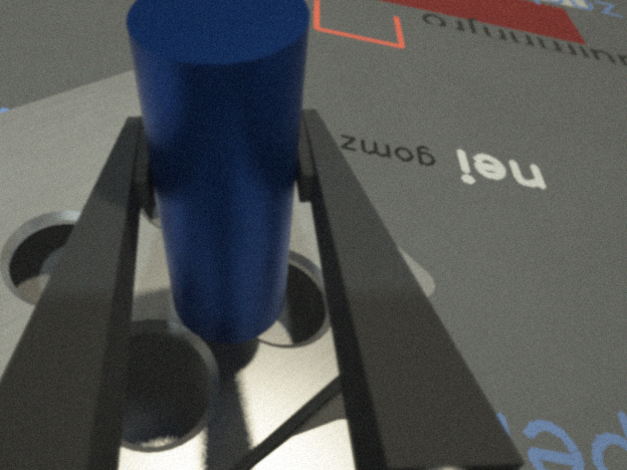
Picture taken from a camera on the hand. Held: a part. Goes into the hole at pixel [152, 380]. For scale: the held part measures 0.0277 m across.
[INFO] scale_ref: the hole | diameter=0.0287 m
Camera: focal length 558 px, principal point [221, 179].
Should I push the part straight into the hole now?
No. Tilt the part's tail end 11.2° right, pivoting on its tip. Shift the part 13 mm left and 20 mm closer to the camera. Then guide it straight in.
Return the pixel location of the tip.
[228, 292]
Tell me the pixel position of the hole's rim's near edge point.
[134, 441]
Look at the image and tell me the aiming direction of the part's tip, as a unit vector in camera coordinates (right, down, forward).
[0.03, 0.70, 0.71]
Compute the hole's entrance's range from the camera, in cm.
14.3 cm
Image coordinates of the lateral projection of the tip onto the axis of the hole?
[157, 354]
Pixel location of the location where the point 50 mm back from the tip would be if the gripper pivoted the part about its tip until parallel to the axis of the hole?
[275, 145]
